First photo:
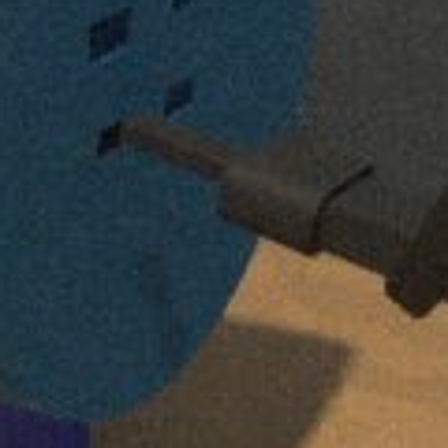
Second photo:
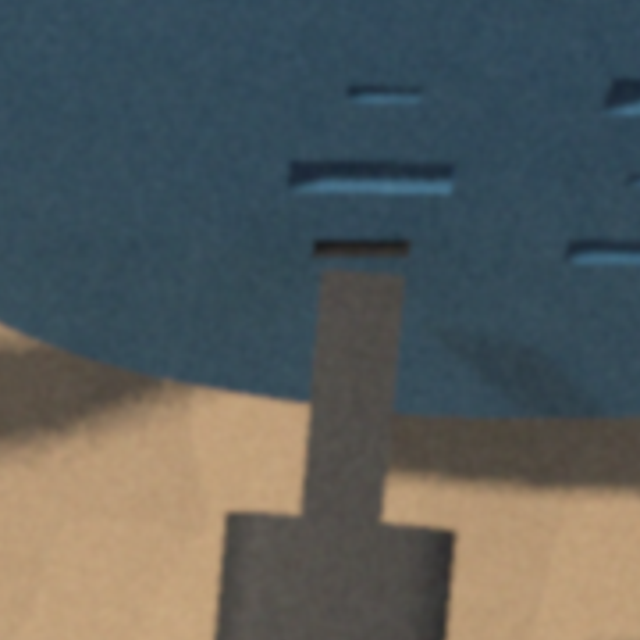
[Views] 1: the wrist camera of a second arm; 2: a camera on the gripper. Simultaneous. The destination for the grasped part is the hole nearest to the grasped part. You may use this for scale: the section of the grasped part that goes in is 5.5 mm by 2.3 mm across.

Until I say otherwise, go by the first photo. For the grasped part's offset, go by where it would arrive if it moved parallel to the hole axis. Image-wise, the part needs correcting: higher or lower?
Lower
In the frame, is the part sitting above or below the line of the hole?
Above
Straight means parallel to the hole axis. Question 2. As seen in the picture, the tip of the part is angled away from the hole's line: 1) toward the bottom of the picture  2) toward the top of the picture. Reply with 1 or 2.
2
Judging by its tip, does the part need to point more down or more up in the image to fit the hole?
down
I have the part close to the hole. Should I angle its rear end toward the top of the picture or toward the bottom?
Top
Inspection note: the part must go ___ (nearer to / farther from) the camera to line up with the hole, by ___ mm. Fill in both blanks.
Farther from, 0.7 mm
